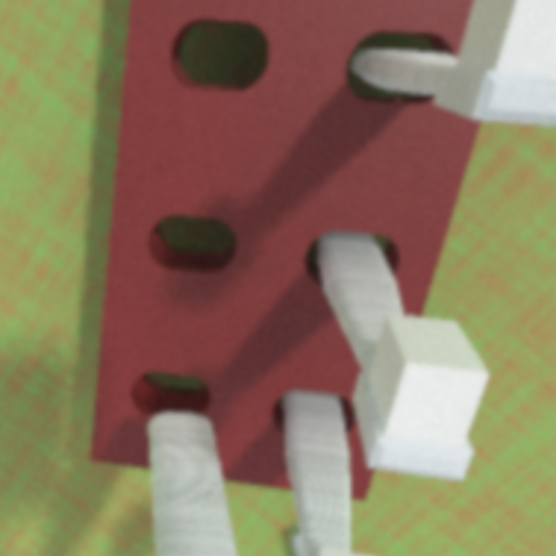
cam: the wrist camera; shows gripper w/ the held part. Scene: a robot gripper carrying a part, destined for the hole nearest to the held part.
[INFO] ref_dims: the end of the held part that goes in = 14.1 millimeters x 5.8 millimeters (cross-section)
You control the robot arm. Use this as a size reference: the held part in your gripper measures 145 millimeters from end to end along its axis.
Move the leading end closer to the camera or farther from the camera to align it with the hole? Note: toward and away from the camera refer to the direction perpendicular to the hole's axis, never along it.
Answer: Farther
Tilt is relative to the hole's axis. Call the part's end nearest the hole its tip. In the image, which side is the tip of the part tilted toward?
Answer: Left
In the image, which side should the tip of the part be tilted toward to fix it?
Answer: Right
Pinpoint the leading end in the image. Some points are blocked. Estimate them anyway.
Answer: [179, 420]
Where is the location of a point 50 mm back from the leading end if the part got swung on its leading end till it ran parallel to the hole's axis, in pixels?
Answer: [152, 524]
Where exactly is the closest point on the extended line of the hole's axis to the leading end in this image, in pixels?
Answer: [158, 437]
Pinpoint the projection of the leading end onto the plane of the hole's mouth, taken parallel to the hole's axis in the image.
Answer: [189, 380]
